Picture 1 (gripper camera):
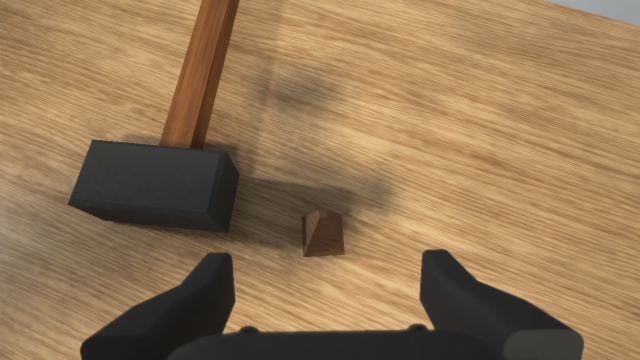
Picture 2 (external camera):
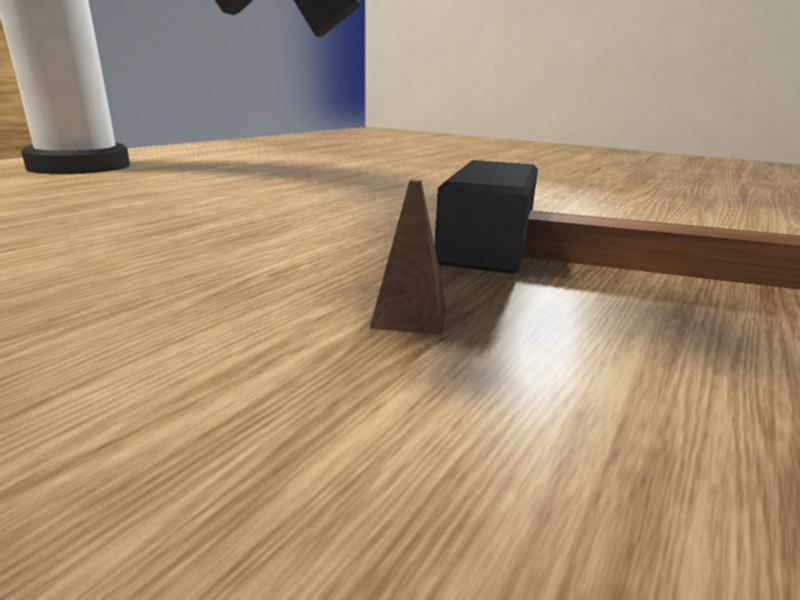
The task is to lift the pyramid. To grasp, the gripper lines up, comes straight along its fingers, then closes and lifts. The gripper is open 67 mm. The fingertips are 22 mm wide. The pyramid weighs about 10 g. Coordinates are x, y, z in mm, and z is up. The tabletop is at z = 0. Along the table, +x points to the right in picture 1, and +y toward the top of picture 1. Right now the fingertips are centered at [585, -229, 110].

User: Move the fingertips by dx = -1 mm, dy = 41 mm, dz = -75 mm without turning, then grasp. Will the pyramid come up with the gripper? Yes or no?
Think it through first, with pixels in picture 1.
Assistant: Open fingertips: [266, 221] and [378, 219]
Their height above the table: 36 mm
Way in: clear.
The fingers overlap it by 18 mm from their tips.
Width at the pads: 13 mm
Once gripped, the pads press on it about 15° from head-on.
Weight: about 10 g
Center of mass: [322, 230]
The pads can hold that.
Answer: Yes

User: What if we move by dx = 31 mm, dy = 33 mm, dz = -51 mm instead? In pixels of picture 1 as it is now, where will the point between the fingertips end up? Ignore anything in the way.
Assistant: [383, 224]
